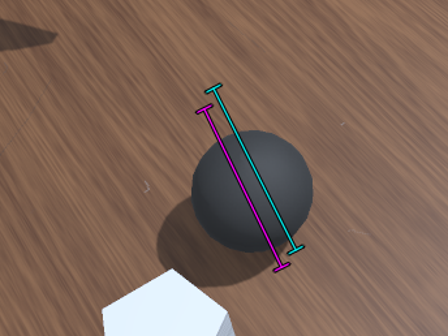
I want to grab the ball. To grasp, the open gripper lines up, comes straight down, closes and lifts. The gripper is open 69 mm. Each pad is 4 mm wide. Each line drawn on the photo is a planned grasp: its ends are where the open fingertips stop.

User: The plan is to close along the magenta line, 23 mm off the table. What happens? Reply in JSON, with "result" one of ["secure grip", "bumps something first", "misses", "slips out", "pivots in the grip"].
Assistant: {"result": "secure grip"}
